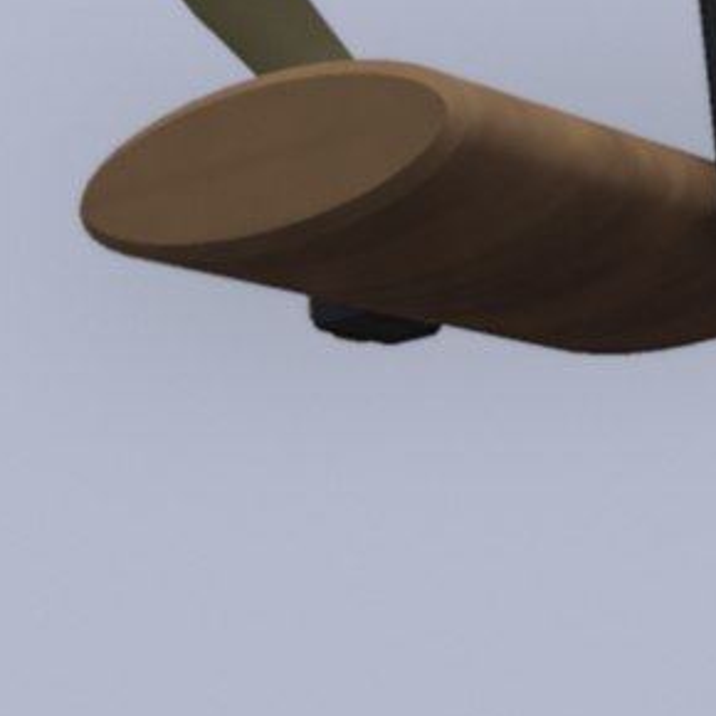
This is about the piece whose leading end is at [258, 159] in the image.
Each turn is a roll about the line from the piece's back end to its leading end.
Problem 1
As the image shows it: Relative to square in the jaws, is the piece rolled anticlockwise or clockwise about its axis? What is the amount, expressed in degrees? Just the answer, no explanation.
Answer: Anticlockwise, 1°
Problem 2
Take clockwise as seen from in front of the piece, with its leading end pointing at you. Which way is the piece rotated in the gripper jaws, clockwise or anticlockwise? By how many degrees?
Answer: Anticlockwise, 1°
